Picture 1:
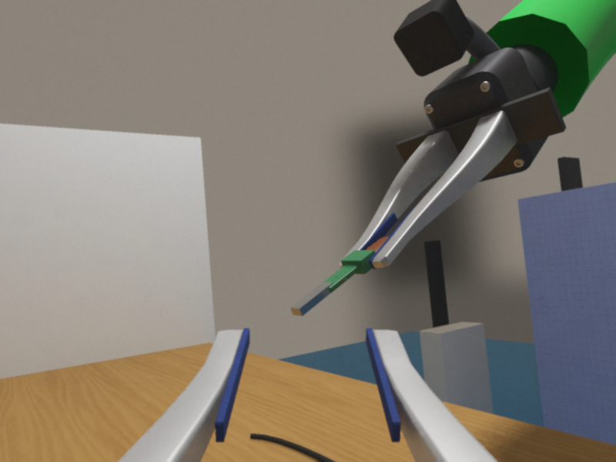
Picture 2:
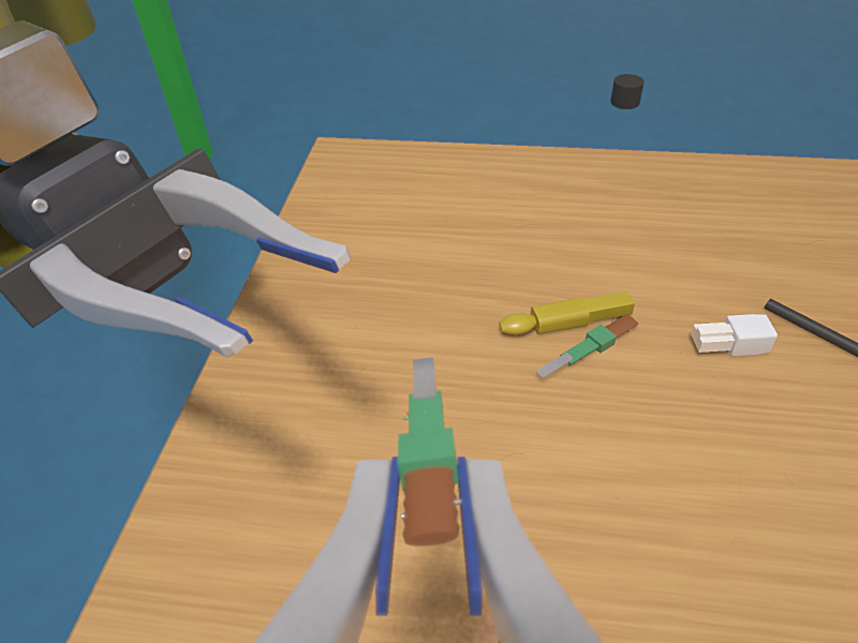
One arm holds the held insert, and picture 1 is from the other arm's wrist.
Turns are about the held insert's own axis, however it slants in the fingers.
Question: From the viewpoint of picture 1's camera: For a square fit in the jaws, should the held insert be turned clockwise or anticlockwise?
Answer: Anticlockwise
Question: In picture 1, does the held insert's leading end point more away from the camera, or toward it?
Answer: Toward
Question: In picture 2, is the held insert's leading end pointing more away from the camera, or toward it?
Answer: Away
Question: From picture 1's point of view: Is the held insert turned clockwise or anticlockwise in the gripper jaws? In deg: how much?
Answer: Clockwise, 8 deg
